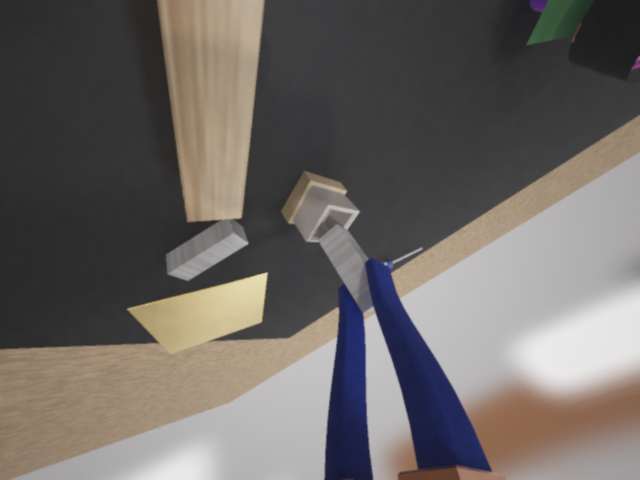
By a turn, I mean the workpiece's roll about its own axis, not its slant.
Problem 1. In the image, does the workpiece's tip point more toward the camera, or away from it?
away
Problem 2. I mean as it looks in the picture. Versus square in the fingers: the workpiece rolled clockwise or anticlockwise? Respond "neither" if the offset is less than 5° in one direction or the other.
clockwise
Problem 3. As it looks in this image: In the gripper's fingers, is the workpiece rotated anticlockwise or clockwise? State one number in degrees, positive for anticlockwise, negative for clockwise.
-19
